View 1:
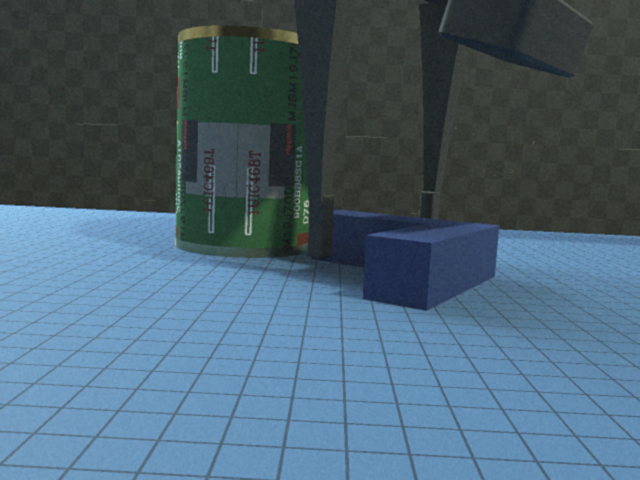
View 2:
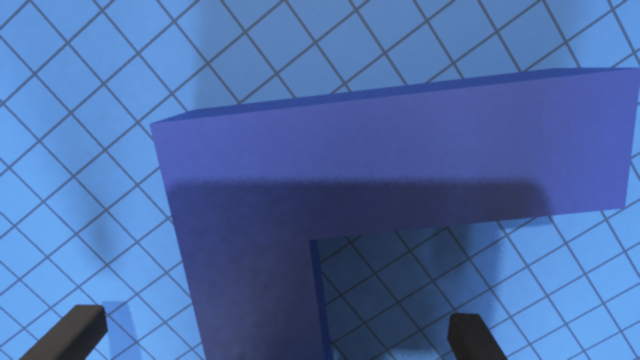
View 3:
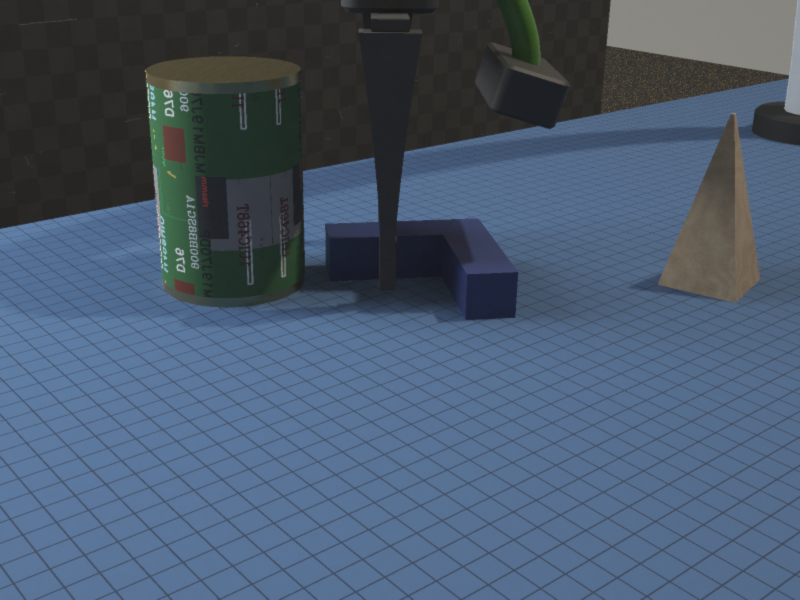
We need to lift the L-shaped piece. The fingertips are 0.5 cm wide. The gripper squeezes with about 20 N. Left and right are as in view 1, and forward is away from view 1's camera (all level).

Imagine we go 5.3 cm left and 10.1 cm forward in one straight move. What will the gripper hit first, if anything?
The can
